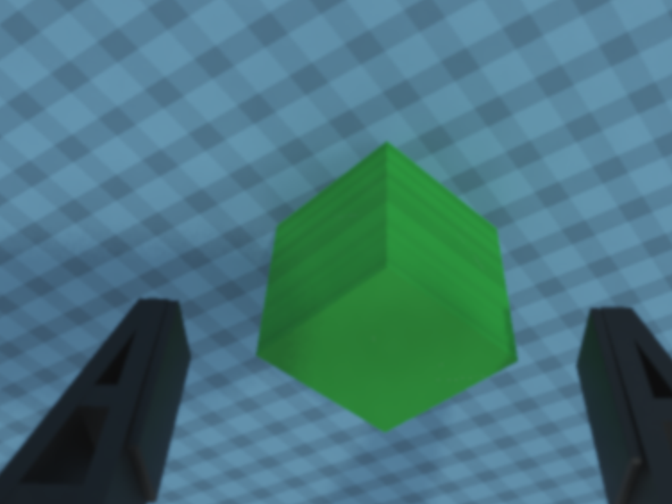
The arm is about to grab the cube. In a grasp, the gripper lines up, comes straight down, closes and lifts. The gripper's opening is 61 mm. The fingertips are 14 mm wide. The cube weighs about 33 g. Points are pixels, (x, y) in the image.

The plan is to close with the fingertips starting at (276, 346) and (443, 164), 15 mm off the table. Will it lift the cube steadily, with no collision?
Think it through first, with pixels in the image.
Way in: clear.
The fingers overlap it by 18 mm from their tips.
Width at the pads: 35 mm
Once gripped, the pads press on it about 5° from head-on.
Weight: about 33 g
Center of mass: (386, 287), 9 mm horizontally from the middle of where it's gripped
The pads can hold that.
Answer: Yes.
